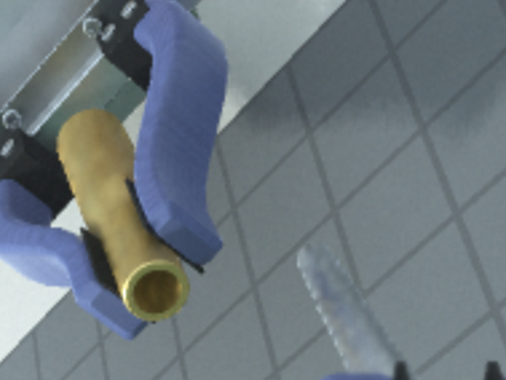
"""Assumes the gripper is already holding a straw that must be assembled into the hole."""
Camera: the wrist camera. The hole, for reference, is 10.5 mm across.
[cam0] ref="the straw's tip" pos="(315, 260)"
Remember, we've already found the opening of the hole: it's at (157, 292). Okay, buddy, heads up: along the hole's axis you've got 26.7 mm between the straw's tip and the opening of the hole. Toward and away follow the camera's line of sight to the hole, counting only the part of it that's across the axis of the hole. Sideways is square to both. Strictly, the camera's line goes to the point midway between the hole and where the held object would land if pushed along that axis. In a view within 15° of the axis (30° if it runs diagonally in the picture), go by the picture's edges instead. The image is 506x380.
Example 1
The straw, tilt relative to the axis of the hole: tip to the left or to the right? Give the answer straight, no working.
Right
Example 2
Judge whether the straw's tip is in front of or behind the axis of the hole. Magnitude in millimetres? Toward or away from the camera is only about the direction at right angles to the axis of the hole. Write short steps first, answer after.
Tip at (315, 260), hole at (157, 292)
Gap along the axis ≈ 26.7 mm
Pushed straight in, it lands at (279, 205)
Its miss has a component of 16.6 px toward the viewer
Scale that way ≈ 4.16 px/mm
Offset = 16.6 / 4.16 = 4.0 mm
Final answer: 4.0 mm in front
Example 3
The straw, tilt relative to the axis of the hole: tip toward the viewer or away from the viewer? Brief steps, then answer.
If it were straight, the straw would be seen about 31° from end-on
It's seen about 9° from end-on
Its back end leans 31 - 9 = 22° toward the viewer, so its tip points away from the viewer
Final answer: Away
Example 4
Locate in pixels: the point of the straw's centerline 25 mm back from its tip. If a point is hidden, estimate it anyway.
(326, 278)
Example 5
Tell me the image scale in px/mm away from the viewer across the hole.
4.1
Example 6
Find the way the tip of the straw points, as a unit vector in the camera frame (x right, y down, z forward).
[0.09, -0.24, 0.97]
